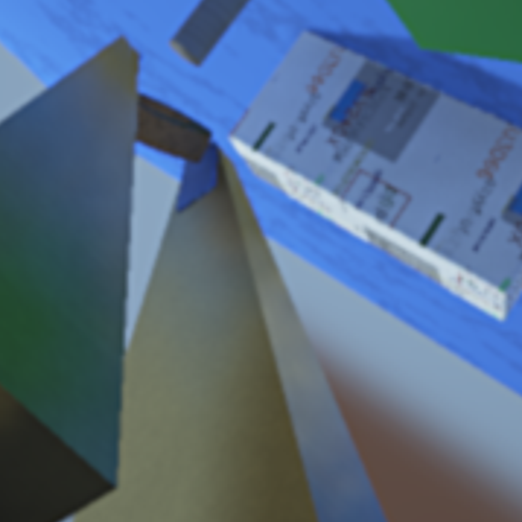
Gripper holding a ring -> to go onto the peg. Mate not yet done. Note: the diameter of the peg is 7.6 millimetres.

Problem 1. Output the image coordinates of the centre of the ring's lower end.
(157, 106)
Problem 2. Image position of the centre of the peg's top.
(184, 54)
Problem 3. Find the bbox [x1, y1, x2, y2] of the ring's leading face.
[99, 79, 213, 134]
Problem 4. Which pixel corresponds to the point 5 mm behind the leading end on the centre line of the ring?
(145, 131)
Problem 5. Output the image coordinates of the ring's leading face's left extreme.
(99, 79)
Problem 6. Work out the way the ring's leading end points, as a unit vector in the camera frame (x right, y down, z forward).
[0.43, -0.89, -0.11]
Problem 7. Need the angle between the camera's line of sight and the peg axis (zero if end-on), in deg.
75.6°
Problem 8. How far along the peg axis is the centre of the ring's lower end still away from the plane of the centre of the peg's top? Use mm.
10.9 mm
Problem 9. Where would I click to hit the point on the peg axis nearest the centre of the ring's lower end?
(149, 100)
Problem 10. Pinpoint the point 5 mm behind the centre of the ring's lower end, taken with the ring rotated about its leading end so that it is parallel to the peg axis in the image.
(141, 128)
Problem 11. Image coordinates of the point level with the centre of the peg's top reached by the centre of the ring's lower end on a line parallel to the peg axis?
(191, 60)
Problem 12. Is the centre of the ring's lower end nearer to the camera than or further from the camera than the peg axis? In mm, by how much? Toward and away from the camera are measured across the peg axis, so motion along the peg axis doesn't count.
further, 0.5 mm
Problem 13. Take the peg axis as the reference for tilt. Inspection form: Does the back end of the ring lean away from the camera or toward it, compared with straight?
The back end leans 16.7° away from the camera.
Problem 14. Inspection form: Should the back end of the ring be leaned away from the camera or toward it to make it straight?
The back end should be leaned 16.7° toward the camera.
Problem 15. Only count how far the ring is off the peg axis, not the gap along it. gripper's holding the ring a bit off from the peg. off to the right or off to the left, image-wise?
to the right
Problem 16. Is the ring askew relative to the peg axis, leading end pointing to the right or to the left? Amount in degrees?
left, 11.7°
